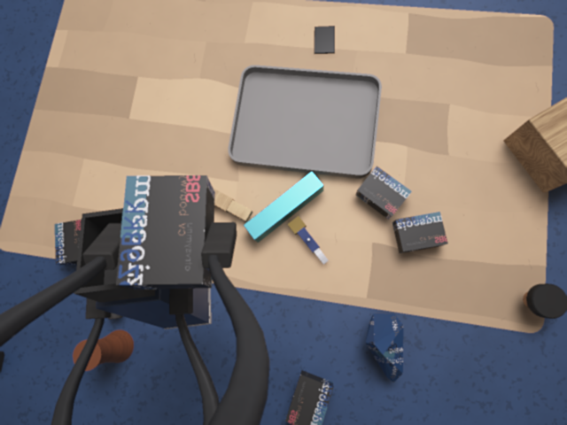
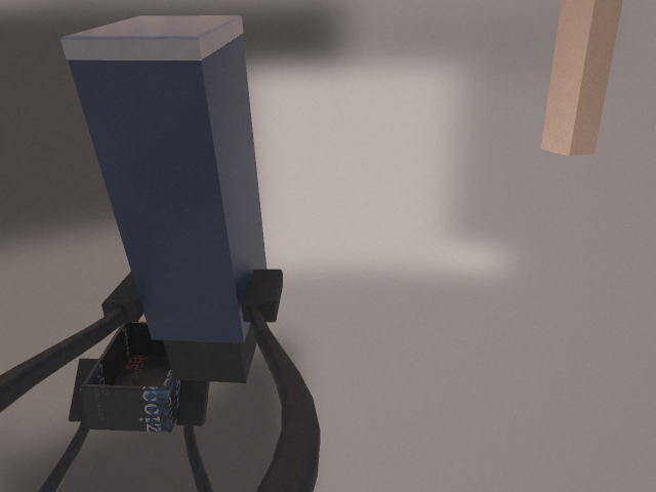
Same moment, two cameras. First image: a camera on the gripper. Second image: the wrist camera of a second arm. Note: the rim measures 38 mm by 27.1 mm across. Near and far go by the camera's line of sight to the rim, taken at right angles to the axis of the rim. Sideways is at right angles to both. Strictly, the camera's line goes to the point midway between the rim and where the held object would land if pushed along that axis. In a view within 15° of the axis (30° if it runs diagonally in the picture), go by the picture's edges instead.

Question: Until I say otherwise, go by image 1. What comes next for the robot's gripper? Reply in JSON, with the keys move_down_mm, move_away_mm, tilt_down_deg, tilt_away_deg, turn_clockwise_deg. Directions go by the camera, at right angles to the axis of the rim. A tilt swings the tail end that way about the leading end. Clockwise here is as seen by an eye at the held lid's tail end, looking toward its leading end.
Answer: {"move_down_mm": 20.7, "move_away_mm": 26.5, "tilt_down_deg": -2, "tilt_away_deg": 9, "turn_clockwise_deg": -6}
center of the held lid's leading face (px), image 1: (177, 239)
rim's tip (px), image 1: (107, 248)
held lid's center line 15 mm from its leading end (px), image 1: (167, 231)
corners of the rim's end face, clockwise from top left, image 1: (82, 213), (138, 205), (135, 286), (74, 293)
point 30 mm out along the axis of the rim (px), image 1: (67, 224)
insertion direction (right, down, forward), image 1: [0.09, 0.38, 0.92]
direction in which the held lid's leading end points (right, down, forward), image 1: [-0.01, 0.26, 0.96]
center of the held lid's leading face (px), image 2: (143, 351)
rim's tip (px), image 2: (223, 344)
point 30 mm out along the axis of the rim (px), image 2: (232, 394)
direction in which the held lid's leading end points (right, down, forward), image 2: [0.08, -0.90, -0.43]
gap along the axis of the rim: 4 mm
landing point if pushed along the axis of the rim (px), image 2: (141, 344)
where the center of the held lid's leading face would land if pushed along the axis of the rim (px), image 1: (180, 242)
